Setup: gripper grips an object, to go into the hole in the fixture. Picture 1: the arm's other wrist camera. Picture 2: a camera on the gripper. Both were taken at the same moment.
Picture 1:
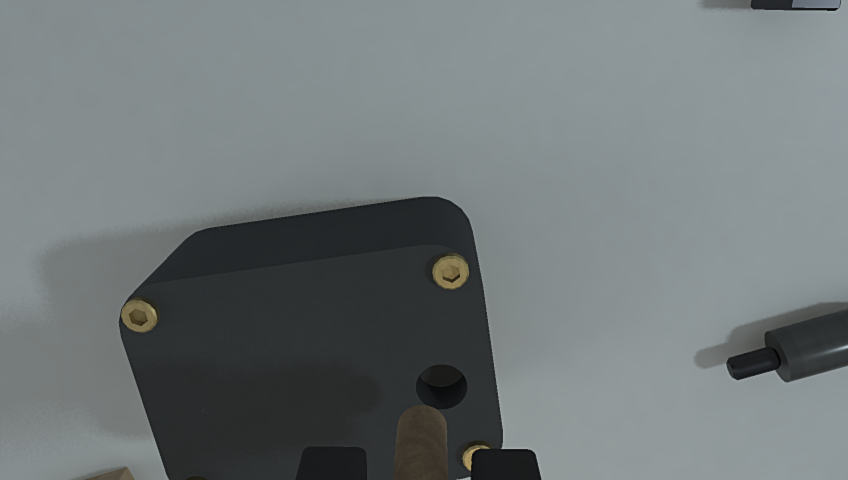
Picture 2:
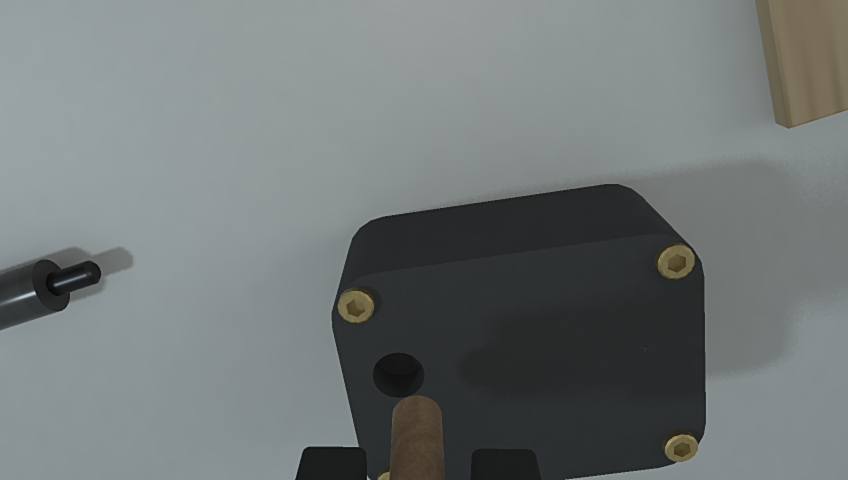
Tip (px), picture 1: [422, 426]
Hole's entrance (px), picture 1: [441, 387]
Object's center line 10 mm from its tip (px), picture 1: [421, 460]
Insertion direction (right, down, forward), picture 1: [0.01, -0.33, 0.94]
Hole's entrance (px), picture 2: [398, 375]
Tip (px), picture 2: [417, 416]
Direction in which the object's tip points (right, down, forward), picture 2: [-0.01, -0.40, 0.92]
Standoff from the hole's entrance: 13.2 mm
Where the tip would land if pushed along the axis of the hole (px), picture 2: [417, 375]
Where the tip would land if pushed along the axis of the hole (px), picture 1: [422, 387]
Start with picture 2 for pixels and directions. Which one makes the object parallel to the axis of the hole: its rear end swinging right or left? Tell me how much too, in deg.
Left, 1°
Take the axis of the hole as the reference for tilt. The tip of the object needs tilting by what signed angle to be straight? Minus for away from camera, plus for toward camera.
-2°
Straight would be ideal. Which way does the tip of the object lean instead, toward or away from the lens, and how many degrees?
Toward the lens, 2°
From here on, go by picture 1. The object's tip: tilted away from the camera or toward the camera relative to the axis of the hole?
Away
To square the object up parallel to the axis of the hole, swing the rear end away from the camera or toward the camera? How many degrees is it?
Away, 2°
